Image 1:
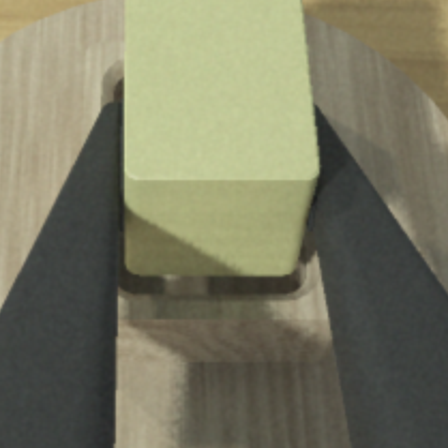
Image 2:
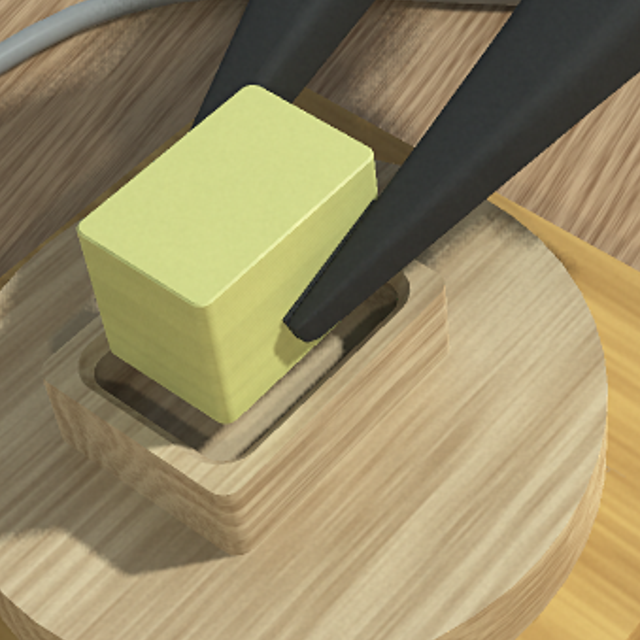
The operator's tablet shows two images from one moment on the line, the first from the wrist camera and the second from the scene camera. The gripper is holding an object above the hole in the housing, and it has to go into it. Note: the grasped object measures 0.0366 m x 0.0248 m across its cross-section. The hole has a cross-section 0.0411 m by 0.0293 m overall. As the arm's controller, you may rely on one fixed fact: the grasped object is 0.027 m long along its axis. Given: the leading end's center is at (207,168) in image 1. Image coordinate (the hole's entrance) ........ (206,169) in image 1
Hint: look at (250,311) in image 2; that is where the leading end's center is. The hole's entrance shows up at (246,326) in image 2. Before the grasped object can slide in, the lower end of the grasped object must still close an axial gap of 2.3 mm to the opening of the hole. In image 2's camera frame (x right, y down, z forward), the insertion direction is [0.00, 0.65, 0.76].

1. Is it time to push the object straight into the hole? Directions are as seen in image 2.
Yes. It's lined up and straight, so slide it straight in.
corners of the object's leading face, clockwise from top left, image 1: (127,73), (279,73), (297,276), (125,276)
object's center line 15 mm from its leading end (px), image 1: (212,112)
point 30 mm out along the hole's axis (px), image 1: (216,50)
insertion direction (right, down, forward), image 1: [0.00, 0.57, 0.82]
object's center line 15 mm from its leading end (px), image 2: (237,244)
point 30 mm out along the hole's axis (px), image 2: (219,190)
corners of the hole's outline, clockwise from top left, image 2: (79,366), (266,203), (408,286), (224,462)
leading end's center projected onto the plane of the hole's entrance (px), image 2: (252,320)
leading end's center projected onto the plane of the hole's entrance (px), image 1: (206,176)
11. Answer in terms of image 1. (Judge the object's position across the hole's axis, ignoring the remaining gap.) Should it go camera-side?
No.
